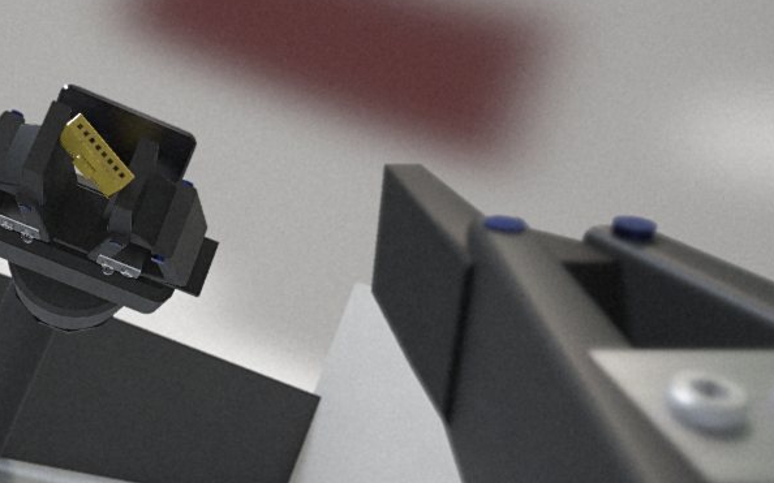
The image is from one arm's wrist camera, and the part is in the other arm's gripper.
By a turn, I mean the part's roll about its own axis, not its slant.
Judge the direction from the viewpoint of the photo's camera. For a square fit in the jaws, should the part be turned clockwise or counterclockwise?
Counterclockwise
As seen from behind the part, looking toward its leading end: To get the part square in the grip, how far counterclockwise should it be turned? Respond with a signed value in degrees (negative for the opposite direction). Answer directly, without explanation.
-27
